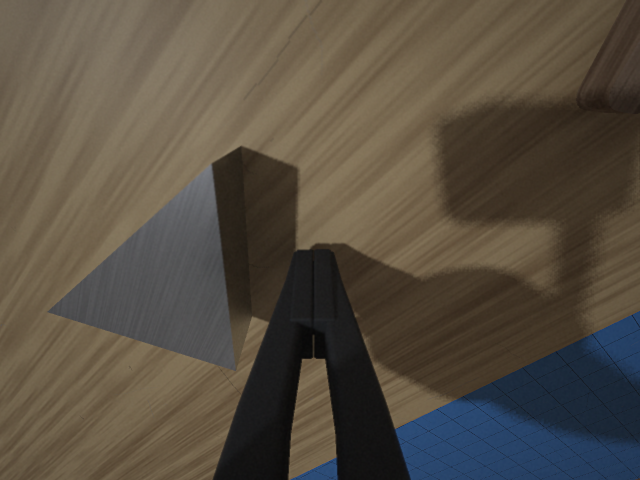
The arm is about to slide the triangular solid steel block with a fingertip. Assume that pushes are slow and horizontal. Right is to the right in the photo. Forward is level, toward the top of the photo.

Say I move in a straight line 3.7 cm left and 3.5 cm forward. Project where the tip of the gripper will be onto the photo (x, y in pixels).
(217, 195)

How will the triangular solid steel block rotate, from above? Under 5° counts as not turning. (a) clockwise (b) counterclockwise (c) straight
b

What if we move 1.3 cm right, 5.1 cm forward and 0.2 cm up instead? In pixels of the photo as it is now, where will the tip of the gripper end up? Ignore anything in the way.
(349, 153)

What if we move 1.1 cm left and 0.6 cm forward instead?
(287, 256)
